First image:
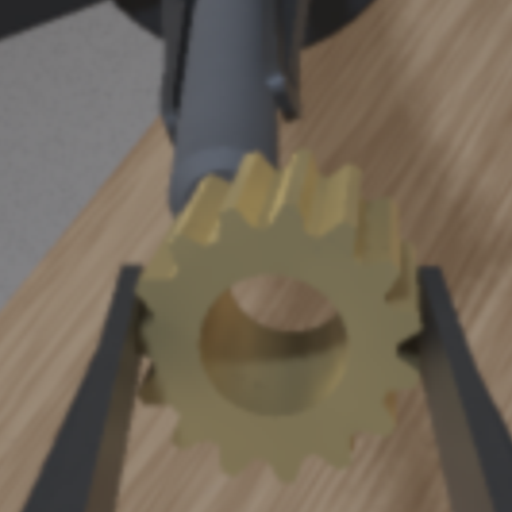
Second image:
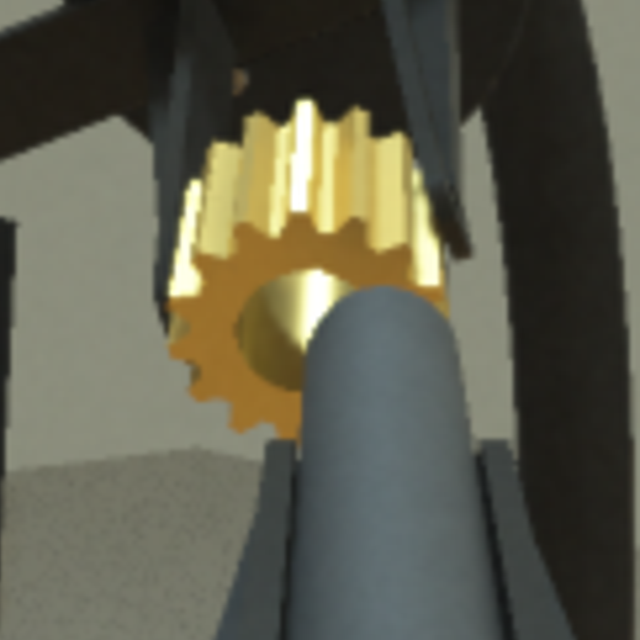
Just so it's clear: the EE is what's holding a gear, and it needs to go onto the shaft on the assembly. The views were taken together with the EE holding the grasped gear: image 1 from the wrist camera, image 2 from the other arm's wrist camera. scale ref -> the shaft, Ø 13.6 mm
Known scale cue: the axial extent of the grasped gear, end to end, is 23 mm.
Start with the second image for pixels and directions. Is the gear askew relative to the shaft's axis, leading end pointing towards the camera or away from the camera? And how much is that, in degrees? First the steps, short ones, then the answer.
Leading end at (308, 334)
20 mm back along its center line: (313, 232)
If it were straight, that would be at (312, 271)
The difference has a component of 40.5 px towards the camera
At about 8.89 px/mm, that's 40.5 / 8.89 = 4.6 mm
Its back end leans asin(4.6 / 20) = 13° that way, so its leading end points away from the camera
=> Away, 13°
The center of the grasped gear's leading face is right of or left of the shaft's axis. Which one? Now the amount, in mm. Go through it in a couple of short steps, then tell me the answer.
Leading end at (308, 334), shaft at (381, 351)
Gap along the axis ≈ 14.4 mm
Pushed straight on, it lands at (304, 388)
Its miss has a component of 76.9 px left
Scale that way ≈ 11.15 px/mm
Offset = 76.9 / 11.15 = 6.9 mm
=> Left, 6.9 mm
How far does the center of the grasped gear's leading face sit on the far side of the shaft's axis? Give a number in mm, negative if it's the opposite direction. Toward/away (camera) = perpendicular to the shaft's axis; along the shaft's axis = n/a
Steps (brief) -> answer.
The second image: leading end at (308, 334), shaft at (381, 351)
The first image: leading end at (290, 271), shaft at (223, 205)
Let g be the gap along the axis, d the offset away from the second image's camera, and s the offset to the right in the second image
s ≈ -6.9 mm
In the second image it looks 2.0 mm out along the axis: 0.35 g - 0.94 d - 0.06 s = 2.0
In the first image it looks 6.8 mm out along the axis: 0.46 g + 0.8 d + 0.39 s = 6.8
Solving: g = 14.3 mm, d = 3.6 mm
=> 3.6
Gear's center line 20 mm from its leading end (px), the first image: (276, 335)
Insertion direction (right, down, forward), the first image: [-0.03, -0.42, 0.91]
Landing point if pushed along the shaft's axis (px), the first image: (288, 211)
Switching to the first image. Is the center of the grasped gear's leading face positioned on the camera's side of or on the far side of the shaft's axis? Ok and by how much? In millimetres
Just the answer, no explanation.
Far side, 0.7 mm
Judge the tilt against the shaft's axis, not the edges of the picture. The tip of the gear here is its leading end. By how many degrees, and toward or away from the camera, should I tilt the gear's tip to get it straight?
12 degrees, toward the camera.
